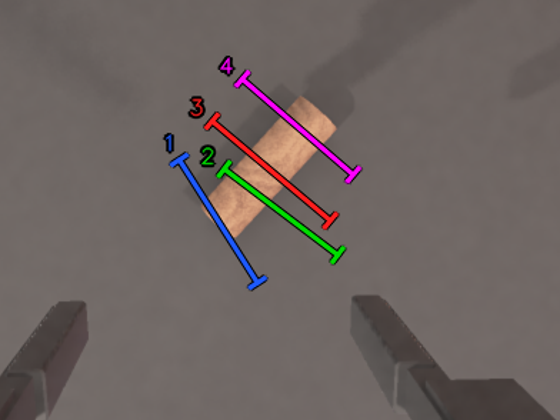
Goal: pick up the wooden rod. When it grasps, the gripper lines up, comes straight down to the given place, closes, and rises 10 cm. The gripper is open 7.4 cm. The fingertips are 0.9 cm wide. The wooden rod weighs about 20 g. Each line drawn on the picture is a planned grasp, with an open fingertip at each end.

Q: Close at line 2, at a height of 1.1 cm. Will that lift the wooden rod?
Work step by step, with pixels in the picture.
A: Open fingertips: (224, 169) and (337, 255)
Way in: clear.
The fingers overlap it by 1.3 cm from their tips.
Width at the pads: 2.5 cm
Once gripped, the pads press on it about 10° from head-on.
Weight: about 20 g
Center of mass: (267, 167), 1.4 cm horizontally from the middle of where it's gripped
The pads can hold that.
Answer: Yes
